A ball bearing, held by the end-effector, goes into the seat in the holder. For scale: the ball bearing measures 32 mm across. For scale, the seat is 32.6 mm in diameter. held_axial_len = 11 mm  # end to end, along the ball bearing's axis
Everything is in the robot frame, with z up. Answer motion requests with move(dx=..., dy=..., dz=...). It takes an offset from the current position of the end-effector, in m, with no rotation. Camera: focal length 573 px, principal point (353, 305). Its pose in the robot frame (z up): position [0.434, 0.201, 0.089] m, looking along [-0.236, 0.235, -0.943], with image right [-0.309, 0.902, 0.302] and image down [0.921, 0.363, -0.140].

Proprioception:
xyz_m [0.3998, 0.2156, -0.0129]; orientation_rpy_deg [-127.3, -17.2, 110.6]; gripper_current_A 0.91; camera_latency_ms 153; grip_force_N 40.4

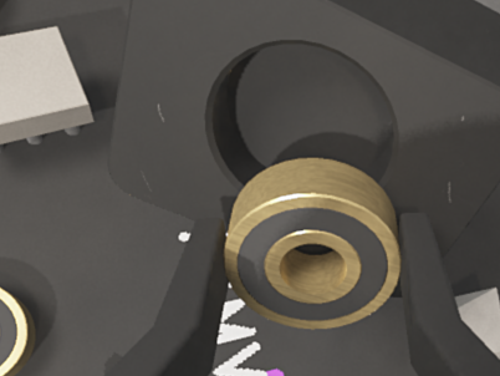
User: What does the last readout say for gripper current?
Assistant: 0.91 A
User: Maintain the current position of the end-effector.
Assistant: move(dx=0.0000, dy=0.0000, dz=0.0000)
